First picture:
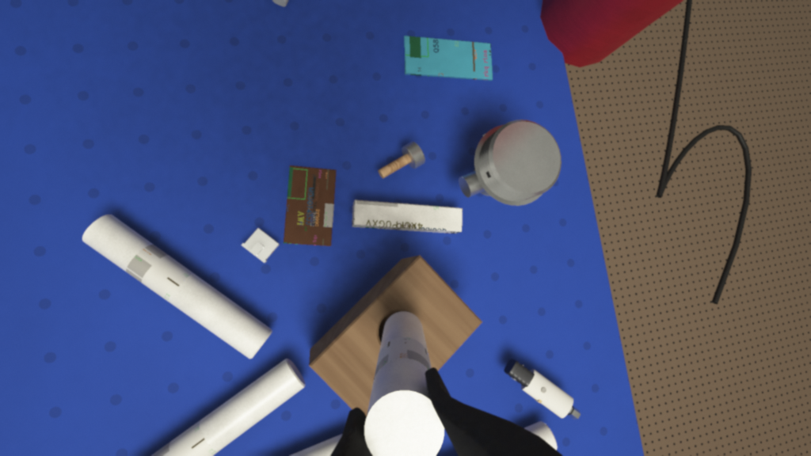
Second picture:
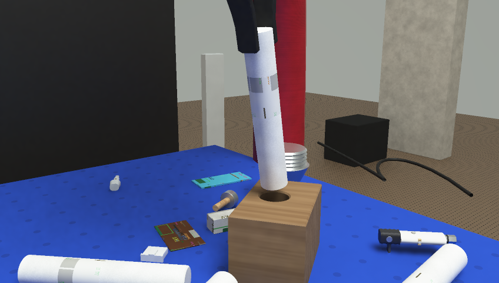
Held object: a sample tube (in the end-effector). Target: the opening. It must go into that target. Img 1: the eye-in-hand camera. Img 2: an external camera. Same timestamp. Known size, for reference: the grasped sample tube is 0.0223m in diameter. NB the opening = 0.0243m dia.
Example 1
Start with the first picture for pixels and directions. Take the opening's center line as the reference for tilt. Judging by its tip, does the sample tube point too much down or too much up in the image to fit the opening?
up
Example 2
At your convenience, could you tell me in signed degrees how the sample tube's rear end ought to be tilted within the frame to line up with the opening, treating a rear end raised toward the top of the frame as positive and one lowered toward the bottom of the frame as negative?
+6°
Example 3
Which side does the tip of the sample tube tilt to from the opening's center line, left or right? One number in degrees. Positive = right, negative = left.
+11
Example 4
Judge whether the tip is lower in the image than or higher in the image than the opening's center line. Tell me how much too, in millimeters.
1.9 mm higher
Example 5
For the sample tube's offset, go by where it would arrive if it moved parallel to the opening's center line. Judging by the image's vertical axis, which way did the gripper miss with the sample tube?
Up
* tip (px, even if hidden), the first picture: x=403, y=330
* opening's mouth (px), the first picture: x=398, y=332
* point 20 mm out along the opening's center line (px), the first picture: x=405, y=336
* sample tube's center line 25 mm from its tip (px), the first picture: x=403, y=341
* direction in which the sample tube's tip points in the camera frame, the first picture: [-0.01, 0.02, 1.00]
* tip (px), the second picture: x=274, y=184
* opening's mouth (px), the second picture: x=274, y=195
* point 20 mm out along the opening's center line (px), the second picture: x=275, y=172
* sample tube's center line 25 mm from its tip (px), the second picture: x=271, y=157
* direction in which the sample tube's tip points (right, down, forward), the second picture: [0.12, 0.91, 0.40]
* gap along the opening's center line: 9.3 mm
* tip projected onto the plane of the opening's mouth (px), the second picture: x=274, y=194
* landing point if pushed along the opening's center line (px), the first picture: x=400, y=328
